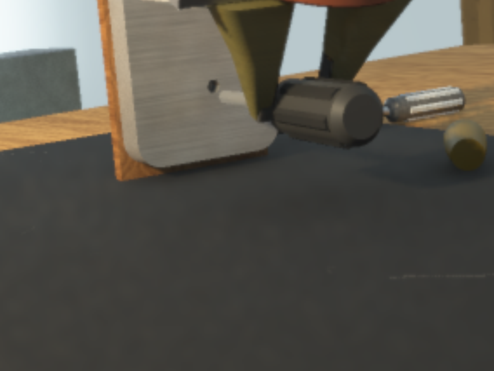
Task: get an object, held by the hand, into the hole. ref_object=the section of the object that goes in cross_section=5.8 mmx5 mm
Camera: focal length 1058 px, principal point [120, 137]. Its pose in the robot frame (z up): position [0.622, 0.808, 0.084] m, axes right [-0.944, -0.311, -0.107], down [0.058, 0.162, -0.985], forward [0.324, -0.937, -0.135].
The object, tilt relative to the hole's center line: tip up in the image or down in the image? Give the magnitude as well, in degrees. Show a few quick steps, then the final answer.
Tip at [224, 96]
50 mm back along its center line: [280, 104]
If it were straight, that would be at [282, 102]
The difference has a component of 2.1 px down in the image
At about 2.54 px/mm, that's 2.1 / 2.54 = 0.8 mm
Its tail end leans asin(0.8 / 50) = 1° that way, so its tip points up in the image
Final answer: up, 1 deg
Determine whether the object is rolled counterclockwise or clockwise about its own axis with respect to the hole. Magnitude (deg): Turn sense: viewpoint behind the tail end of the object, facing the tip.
Hard to tell from this view: probably between 10 deg clockwise and 26 deg counterclockwise. A closer look or another angle would help.
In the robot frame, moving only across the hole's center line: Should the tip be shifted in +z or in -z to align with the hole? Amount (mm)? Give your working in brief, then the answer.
Move down in the image ≈ -3.9 mm, along [0.17, 0.14, -0.98]
Move away from the camera ≈ -0.9 mm, along [-0.75, -0.63, -0.22]
z: -3.9 × -0.98 + -0.9 × -0.22 = 4.0 mm
Final answer: +z, 4.0 mm
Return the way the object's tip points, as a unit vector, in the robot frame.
[0.63, -0.78, 0.01]
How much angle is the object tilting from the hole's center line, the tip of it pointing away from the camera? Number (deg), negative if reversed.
1
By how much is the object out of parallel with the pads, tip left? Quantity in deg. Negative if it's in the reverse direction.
-1
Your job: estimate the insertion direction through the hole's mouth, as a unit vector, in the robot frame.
[0.64, -0.76, 0.00]
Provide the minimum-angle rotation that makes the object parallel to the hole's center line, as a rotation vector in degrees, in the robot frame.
[1, 0, 1]
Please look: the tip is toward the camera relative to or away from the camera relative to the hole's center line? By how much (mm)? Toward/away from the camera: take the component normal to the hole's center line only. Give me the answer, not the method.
away, 0.9 mm
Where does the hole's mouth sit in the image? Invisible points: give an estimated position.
[213, 86]
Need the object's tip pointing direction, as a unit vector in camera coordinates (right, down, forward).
[-0.36, -0.10, 0.93]
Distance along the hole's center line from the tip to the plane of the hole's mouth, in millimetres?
9.4 mm
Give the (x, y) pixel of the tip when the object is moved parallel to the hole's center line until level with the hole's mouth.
[214, 95]
